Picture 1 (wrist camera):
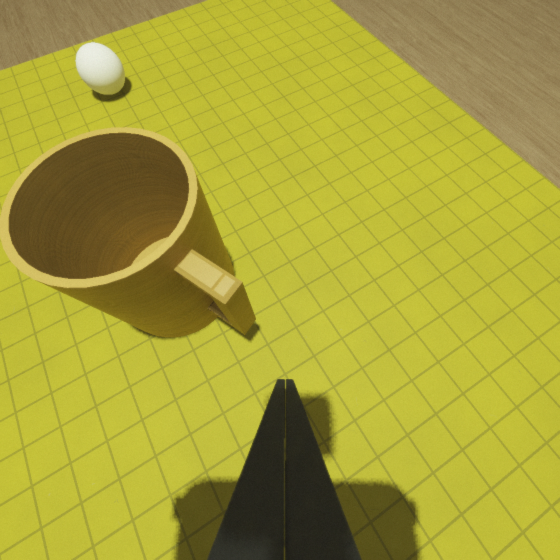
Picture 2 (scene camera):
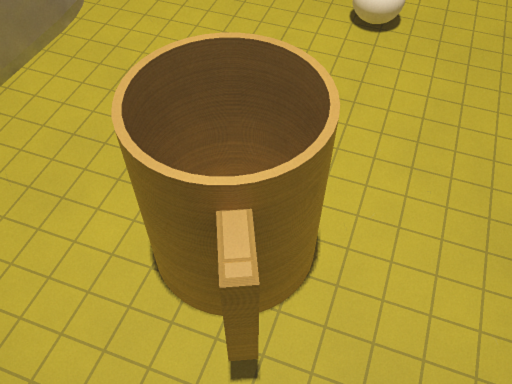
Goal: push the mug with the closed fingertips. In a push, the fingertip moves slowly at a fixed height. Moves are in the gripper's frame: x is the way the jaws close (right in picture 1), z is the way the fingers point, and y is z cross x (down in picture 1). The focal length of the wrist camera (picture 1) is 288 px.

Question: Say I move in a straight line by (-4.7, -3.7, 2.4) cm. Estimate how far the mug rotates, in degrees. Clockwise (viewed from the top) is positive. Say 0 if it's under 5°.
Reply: 0
